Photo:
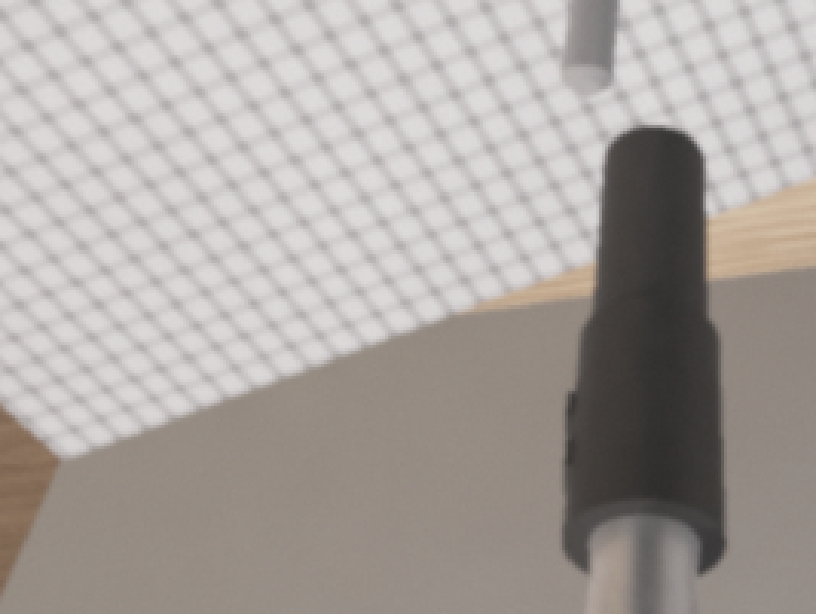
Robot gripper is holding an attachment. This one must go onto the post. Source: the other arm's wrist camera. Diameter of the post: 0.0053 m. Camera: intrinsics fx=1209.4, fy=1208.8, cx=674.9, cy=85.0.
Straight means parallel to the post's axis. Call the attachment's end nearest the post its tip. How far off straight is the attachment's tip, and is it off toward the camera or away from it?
21°, away from the camera
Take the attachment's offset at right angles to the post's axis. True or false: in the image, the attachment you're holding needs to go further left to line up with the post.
True
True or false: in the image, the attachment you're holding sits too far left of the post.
False
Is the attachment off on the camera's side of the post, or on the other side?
the camera's side
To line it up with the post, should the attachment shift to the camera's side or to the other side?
the other side
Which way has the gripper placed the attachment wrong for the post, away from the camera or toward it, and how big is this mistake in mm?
Toward the camera, 3 mm.
